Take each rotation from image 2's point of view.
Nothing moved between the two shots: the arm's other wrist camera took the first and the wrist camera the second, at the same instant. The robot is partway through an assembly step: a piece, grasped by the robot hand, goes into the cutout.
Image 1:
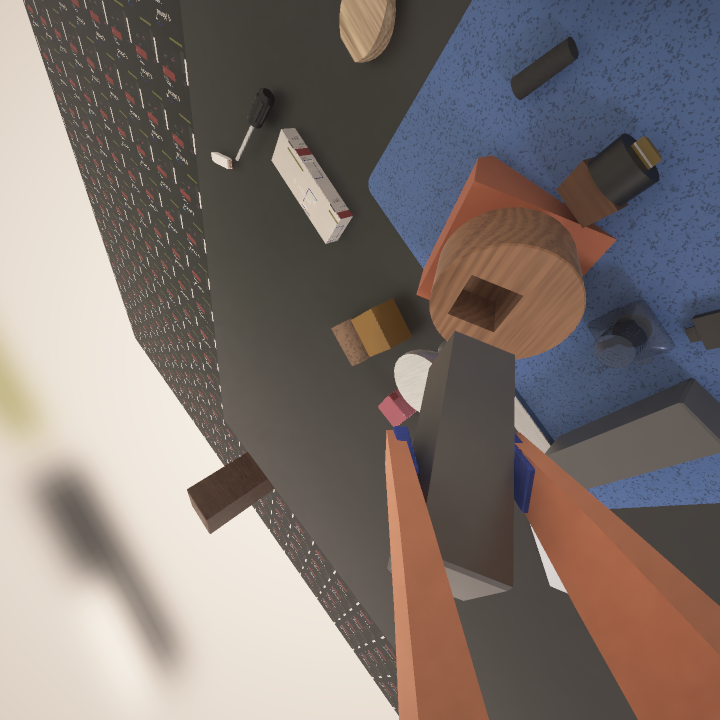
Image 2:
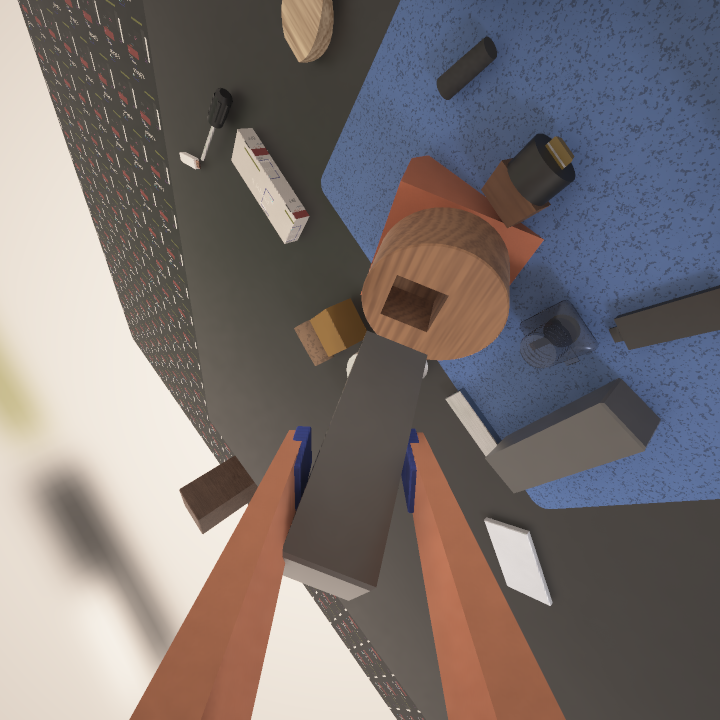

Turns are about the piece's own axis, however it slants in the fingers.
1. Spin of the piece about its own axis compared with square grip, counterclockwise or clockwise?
Clockwise
